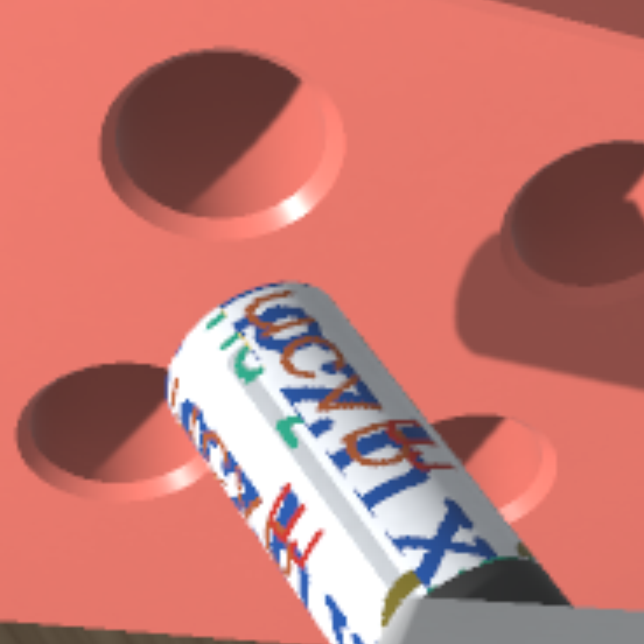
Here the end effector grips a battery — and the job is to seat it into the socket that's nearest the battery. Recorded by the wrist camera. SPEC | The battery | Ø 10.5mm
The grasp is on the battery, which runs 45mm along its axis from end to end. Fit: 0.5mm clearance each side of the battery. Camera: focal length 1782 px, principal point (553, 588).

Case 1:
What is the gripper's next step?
Swing the battery's back end 22.1° to the left, pivoting on its tip. Shift the battery 4 mm nearer to the camera. Then slide it straight in.
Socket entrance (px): (224, 149)
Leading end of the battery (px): (252, 355)
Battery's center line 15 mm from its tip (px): (395, 549)
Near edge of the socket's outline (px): (211, 62)
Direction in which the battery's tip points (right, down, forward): [-0.55, -0.70, 0.45]
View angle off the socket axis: 39.7°
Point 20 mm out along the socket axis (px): (261, 417)
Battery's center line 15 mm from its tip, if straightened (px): (283, 577)
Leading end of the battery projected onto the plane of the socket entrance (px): (231, 210)
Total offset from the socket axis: 4 mm
